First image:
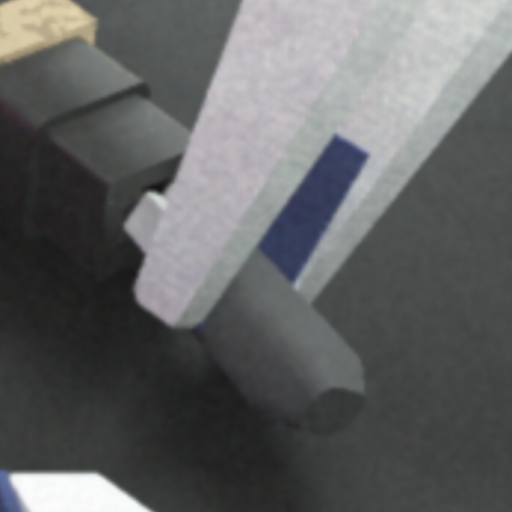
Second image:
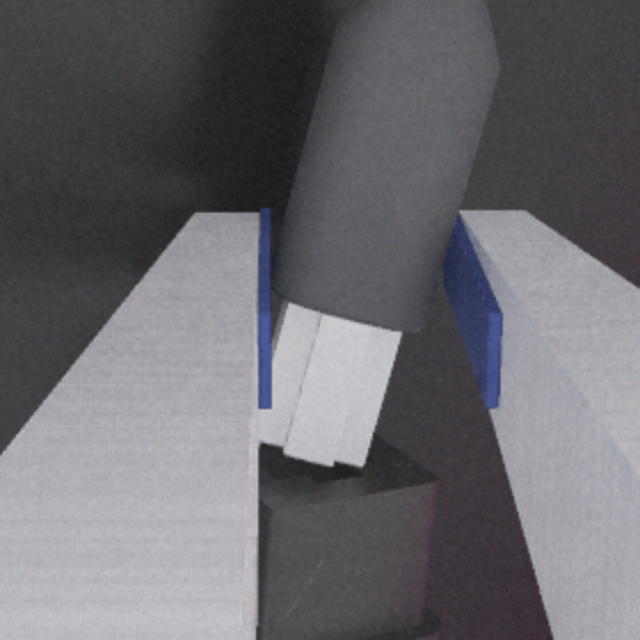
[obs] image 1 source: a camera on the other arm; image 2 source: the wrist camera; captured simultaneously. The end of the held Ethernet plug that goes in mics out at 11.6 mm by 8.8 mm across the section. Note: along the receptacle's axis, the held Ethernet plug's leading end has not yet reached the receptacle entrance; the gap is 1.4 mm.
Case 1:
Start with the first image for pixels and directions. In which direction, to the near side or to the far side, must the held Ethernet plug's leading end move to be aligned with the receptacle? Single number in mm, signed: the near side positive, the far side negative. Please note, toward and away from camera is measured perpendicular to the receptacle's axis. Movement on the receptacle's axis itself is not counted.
0.5
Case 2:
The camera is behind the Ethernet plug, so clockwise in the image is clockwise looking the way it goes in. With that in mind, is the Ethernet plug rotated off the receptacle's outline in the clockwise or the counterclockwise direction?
It's rotated off in the clockwise direction.
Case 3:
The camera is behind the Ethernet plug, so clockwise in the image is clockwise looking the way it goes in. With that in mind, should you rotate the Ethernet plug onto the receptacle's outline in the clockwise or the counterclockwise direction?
Rotate it in the counterclockwise direction.
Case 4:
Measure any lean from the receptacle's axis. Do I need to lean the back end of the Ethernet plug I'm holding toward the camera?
No.
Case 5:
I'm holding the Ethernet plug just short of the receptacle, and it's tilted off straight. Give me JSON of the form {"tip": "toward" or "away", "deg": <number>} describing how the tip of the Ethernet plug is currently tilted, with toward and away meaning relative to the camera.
{"tip": "away", "deg": 9}
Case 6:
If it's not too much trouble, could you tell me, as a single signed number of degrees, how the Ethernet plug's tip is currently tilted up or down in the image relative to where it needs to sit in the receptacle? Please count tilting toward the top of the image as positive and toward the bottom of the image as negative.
+8°
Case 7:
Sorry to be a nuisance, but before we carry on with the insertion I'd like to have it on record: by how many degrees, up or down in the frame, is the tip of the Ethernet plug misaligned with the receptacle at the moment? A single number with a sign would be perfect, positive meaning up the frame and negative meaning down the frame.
+8°
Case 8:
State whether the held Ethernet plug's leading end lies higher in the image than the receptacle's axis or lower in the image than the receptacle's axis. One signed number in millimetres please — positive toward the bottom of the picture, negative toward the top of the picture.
-0.4
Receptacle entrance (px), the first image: [151, 212]
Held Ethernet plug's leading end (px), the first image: [160, 216]
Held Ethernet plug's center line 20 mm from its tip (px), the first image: [227, 292]
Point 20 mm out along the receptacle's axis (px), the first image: [239, 281]
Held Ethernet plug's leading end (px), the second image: [305, 443]
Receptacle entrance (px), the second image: [310, 456]
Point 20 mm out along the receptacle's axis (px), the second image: [327, 270]
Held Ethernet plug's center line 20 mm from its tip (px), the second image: [357, 258]
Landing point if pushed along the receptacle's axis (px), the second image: [304, 456]
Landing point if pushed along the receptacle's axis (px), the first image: [154, 211]
